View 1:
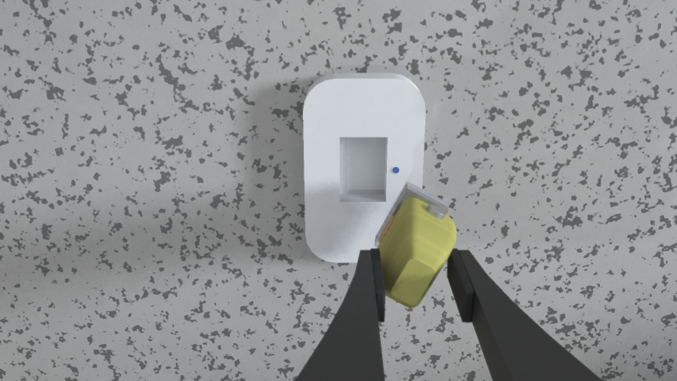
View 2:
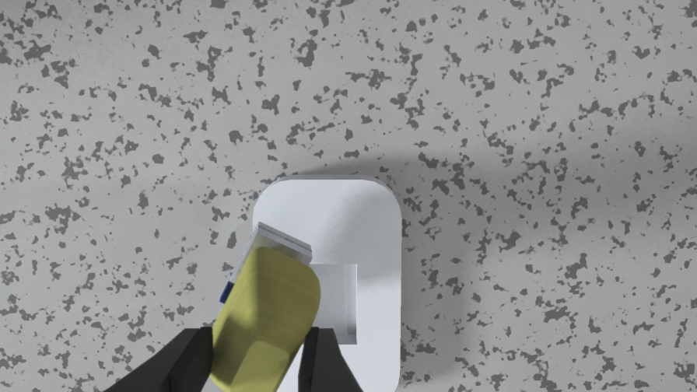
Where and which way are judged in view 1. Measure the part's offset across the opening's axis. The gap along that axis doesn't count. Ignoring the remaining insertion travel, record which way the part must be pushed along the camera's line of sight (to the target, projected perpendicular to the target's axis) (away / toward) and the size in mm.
Toward, 15 mm

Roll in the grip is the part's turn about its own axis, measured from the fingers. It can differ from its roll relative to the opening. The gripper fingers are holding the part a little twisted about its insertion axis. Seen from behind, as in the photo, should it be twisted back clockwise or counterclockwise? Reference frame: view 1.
Counterclockwise

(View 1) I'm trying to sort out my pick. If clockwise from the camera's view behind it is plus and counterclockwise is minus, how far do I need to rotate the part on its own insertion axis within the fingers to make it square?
-28°

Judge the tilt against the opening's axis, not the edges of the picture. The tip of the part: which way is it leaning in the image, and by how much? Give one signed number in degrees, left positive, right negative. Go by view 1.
-4°

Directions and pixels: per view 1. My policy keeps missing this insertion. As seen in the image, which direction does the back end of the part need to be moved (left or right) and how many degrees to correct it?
Right, 4 degrees

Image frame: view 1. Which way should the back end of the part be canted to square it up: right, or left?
It should be canted right.

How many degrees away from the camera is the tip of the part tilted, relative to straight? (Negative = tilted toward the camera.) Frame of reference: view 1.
6°

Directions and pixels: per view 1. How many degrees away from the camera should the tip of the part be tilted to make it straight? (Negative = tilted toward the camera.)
-6°

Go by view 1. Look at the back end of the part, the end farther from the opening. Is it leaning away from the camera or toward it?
Toward it

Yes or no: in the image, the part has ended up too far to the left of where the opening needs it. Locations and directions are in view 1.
No

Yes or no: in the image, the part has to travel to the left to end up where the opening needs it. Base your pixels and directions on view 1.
Yes

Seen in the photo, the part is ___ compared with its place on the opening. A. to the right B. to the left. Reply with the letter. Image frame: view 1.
A

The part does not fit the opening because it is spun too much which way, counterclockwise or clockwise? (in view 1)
clockwise

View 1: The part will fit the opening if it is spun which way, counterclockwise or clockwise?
counterclockwise

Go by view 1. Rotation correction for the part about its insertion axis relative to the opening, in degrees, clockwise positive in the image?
-27
